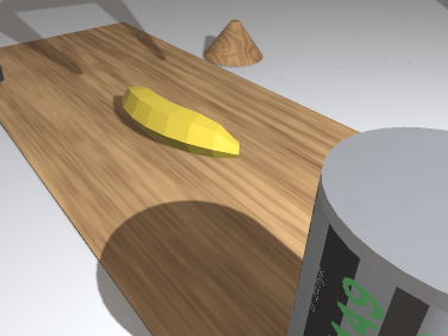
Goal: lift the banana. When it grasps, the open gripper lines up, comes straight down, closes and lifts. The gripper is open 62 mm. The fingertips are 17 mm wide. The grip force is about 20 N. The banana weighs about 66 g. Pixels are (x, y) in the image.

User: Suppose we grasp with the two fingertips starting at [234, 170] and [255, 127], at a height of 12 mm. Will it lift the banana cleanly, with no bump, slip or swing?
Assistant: No
